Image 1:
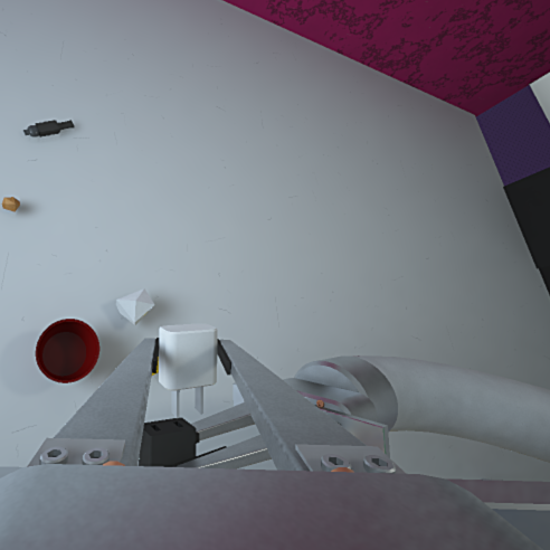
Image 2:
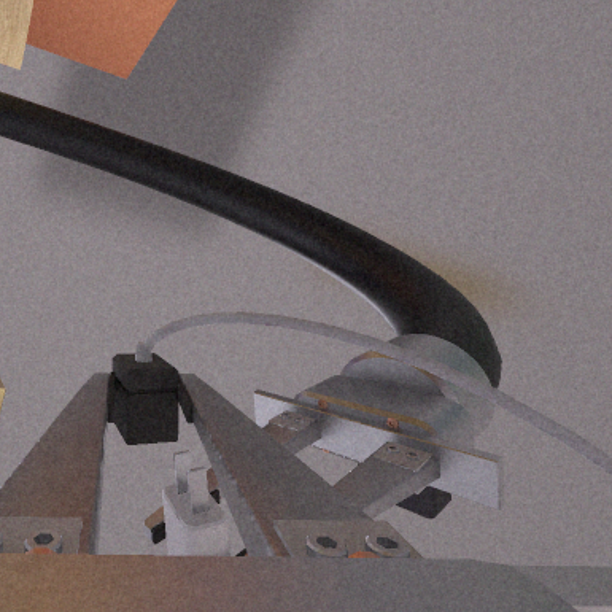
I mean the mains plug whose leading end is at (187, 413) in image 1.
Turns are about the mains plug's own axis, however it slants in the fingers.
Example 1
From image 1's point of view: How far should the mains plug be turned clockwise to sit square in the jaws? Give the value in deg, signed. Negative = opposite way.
22

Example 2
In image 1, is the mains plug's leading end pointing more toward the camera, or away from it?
away
